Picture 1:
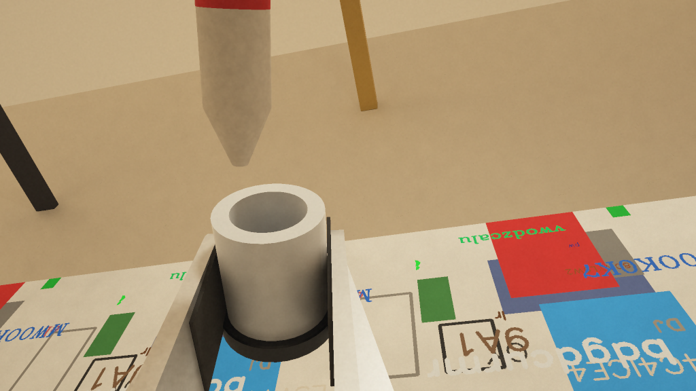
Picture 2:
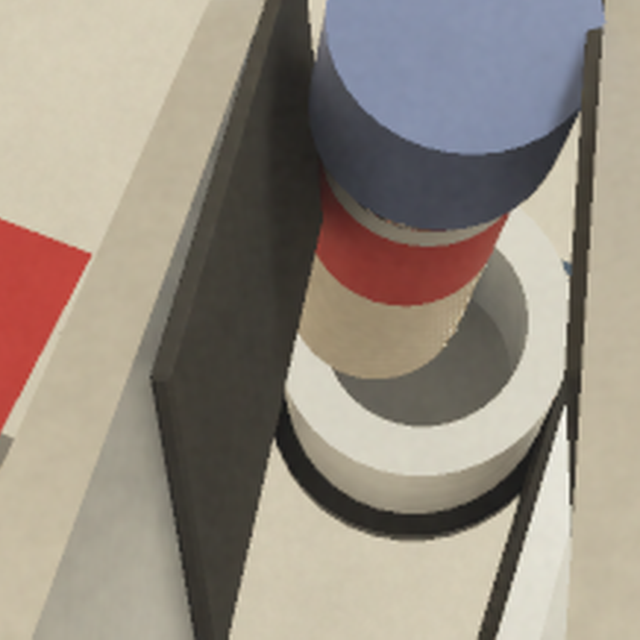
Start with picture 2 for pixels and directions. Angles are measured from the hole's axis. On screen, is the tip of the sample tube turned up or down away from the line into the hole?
down
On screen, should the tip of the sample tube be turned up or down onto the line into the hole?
up
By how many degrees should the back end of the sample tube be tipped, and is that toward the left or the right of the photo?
5°, toward the left.
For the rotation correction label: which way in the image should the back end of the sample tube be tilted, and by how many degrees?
Left, 5°
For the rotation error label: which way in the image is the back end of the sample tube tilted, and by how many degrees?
Right, 5°
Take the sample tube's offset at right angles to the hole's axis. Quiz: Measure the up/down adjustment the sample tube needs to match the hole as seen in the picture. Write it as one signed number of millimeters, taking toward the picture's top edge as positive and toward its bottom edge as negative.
+3 mm
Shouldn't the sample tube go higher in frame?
Yes
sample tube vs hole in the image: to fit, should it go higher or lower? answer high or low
high
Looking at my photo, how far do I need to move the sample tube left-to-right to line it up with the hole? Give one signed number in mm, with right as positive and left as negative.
+4 mm
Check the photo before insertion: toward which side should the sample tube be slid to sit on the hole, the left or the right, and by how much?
The right, 4 mm
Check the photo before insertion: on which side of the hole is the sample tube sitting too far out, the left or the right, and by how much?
The left, 4 mm
